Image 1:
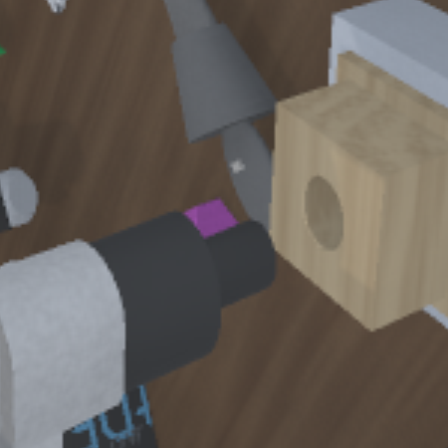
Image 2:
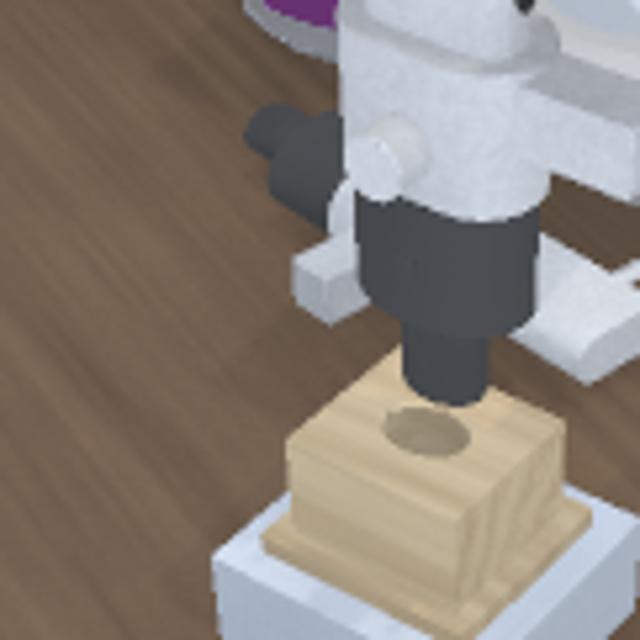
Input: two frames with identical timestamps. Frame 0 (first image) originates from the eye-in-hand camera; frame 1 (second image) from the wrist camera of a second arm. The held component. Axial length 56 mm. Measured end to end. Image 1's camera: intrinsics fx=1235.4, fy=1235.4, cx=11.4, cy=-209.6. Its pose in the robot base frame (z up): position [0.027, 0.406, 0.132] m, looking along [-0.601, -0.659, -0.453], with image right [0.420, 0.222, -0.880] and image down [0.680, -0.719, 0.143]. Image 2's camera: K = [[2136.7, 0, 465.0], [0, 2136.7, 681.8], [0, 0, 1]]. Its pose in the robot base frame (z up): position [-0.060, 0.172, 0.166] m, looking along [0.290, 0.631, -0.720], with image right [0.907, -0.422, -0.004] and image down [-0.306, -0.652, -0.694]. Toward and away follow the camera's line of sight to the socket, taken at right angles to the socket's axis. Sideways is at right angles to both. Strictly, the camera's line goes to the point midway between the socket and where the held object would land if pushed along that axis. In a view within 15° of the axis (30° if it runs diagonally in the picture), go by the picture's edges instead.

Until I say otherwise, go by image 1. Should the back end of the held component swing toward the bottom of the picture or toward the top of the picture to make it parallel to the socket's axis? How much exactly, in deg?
1 degree up
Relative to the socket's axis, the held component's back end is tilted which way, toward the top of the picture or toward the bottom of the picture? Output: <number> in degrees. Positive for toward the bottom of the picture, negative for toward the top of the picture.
1
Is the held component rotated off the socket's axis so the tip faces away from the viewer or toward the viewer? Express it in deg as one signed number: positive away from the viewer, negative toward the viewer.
0
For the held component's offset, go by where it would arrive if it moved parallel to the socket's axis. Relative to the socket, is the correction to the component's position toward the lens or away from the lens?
Toward the lens
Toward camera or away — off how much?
2.9 mm away from the camera.
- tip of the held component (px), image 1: (259, 253)
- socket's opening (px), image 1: (322, 213)
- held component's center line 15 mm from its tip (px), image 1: (136, 305)
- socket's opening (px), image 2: (425, 430)
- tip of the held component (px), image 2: (445, 383)
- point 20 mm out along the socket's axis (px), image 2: (421, 226)
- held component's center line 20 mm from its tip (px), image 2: (446, 164)
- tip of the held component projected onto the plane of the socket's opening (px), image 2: (446, 451)
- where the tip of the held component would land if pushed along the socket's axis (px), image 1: (312, 232)
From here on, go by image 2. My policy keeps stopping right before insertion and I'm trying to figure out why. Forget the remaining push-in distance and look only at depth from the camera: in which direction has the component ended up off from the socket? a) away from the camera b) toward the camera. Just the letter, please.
b
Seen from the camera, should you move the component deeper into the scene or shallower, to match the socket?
Deeper
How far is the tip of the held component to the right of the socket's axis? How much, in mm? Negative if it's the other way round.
1.7
